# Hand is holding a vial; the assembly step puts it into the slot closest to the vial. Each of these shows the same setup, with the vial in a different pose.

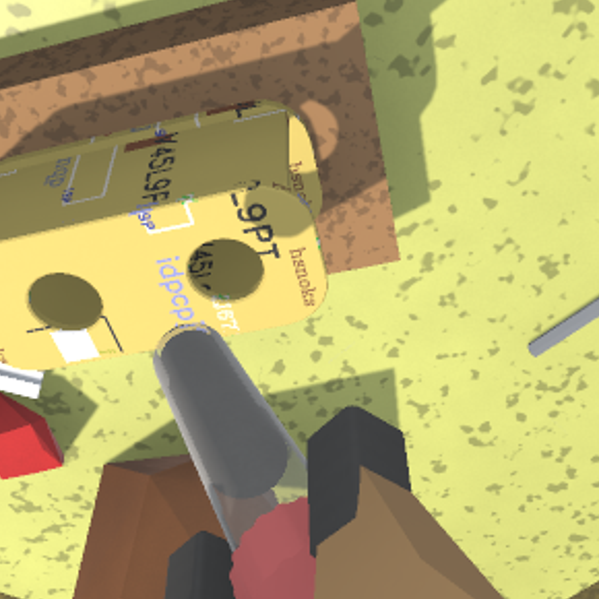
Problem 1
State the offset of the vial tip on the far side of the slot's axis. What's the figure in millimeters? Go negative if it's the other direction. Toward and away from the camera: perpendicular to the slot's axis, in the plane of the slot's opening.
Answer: -2.3

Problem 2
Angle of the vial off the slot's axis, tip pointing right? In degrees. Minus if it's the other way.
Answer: -14

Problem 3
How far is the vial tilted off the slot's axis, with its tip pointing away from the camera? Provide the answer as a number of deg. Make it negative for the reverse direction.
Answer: +23
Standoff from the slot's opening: 29.2 mm

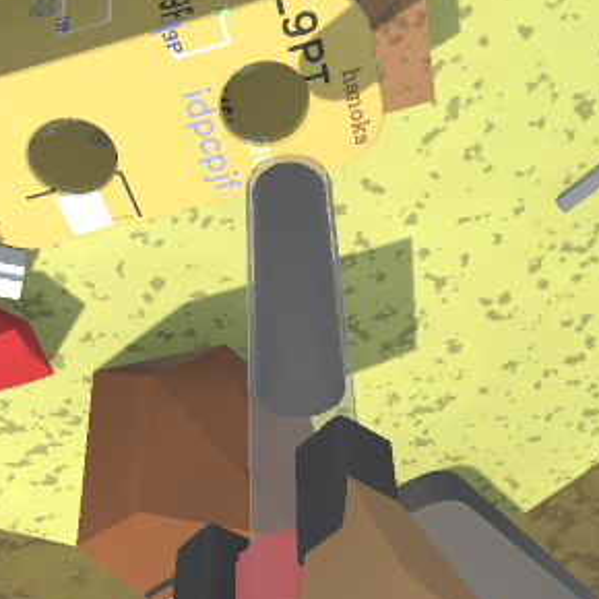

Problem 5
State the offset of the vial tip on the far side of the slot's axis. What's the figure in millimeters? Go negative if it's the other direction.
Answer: +1.2

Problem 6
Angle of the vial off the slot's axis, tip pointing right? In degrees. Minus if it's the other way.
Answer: +5

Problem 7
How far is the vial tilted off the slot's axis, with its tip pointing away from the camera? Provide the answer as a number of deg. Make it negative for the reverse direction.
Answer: -1
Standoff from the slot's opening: 21.8 mm
